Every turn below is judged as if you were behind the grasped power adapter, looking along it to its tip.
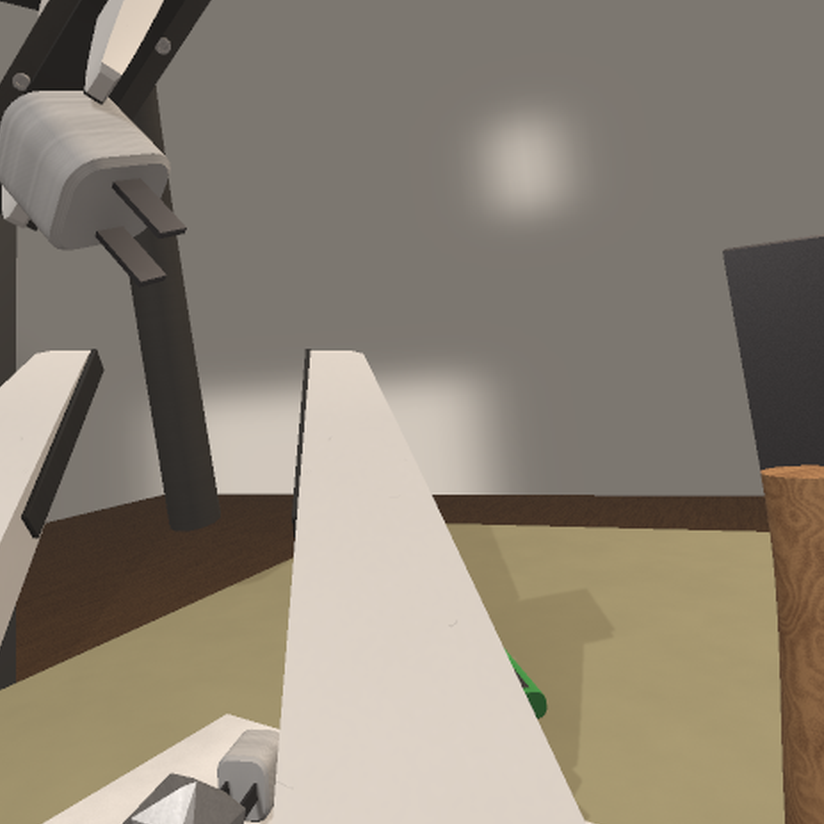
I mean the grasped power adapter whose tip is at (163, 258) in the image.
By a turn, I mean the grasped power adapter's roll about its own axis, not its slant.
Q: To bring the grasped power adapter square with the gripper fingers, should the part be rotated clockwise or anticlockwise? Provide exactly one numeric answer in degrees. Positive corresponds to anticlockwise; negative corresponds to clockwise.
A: 18
